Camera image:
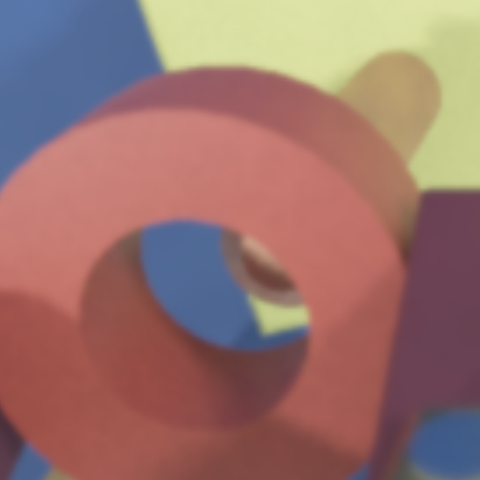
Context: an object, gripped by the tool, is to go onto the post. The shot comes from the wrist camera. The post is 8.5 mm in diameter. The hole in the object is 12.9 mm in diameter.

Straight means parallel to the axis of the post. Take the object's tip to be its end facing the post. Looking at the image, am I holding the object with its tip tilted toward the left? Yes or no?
Yes
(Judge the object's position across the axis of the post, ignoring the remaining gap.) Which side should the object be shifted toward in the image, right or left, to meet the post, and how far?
Right, 2.2 mm
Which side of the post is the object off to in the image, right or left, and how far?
Left, 2.2 mm
